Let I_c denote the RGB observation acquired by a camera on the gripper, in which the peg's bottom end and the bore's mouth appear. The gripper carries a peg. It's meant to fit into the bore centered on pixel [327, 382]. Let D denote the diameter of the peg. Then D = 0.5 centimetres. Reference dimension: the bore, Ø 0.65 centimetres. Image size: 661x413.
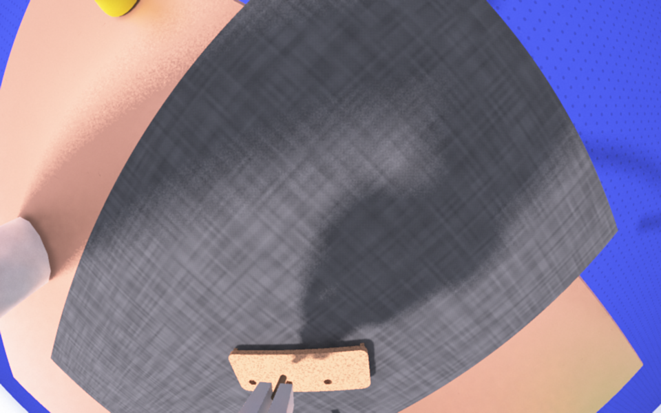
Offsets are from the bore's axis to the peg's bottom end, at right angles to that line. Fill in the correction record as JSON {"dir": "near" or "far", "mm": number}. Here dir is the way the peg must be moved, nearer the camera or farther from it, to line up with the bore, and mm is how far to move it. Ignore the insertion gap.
{"dir": "far", "mm": 16.6}
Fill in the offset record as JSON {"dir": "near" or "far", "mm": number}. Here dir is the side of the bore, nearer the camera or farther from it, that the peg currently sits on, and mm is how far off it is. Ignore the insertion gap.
{"dir": "near", "mm": 16.6}
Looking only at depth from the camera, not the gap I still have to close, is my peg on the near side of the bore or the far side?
It's on the near side.
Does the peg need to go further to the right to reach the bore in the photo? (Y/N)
Y
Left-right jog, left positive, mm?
-32.4 mm
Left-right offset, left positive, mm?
32.4 mm
